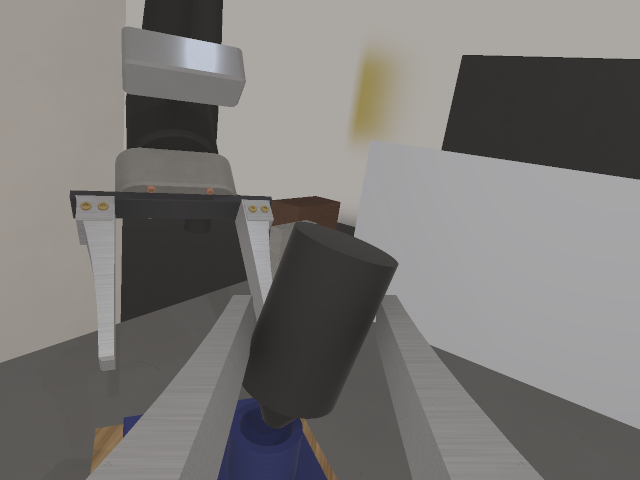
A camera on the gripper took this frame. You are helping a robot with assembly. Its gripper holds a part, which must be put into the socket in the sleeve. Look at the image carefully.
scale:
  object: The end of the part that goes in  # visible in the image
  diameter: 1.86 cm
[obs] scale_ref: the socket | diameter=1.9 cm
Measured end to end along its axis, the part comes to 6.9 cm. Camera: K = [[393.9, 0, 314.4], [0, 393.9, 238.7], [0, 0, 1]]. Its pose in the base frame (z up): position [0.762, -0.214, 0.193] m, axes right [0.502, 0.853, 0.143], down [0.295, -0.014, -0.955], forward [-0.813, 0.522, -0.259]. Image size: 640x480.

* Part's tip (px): [273, 419]
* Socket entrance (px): [266, 425]
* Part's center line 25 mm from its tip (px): [298, 359]
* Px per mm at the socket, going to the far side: 2.1
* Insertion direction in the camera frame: [-0.14, 0.96, 0.26]
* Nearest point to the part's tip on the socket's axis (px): [267, 421]
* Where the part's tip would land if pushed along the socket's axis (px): [273, 423]
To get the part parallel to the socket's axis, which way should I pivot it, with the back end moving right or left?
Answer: Left
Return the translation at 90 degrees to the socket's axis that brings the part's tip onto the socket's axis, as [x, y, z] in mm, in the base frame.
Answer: [0.1, -2.5, 0.0]
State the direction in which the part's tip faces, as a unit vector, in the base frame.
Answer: [-0.07, -0.22, -0.97]
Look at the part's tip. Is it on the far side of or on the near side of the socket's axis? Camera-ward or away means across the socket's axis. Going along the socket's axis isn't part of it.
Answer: Far side
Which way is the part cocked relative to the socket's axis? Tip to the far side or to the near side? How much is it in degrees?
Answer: 3 deg to the near side
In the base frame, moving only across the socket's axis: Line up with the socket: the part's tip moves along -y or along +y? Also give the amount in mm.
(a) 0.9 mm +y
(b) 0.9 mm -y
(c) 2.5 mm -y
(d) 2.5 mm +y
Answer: c
